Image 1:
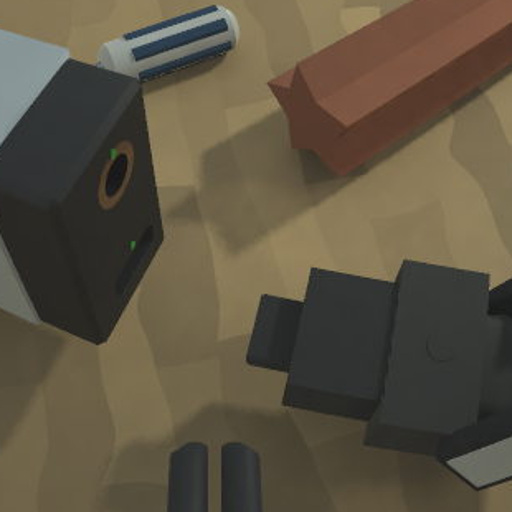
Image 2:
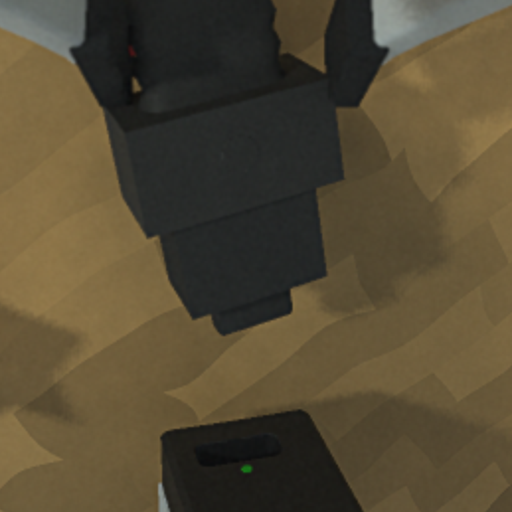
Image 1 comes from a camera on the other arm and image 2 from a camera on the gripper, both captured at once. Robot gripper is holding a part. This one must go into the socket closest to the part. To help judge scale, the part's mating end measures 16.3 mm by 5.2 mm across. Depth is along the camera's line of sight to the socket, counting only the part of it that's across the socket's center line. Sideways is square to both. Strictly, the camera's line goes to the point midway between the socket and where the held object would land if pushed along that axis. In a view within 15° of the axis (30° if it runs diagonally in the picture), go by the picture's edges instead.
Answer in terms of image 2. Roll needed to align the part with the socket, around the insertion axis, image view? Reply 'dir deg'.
cw 4.3

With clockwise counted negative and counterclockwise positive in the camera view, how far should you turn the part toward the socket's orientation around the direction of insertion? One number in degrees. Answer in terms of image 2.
-4.3°

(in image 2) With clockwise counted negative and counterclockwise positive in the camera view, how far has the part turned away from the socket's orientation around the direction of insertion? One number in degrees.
+4.3°

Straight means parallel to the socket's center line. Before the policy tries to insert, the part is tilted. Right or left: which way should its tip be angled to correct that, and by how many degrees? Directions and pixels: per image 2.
Left, 9.6 degrees

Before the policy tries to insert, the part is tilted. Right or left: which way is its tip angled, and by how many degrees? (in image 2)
Right, 9.6 degrees

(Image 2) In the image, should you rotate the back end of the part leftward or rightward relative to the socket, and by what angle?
Rightward, 9.6°

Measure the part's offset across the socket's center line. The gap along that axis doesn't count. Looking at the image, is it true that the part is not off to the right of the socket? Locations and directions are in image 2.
No

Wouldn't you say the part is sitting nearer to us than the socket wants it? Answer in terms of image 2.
No

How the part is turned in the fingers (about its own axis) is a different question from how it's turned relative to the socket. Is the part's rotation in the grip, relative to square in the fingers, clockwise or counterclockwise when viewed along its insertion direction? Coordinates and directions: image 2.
Counterclockwise
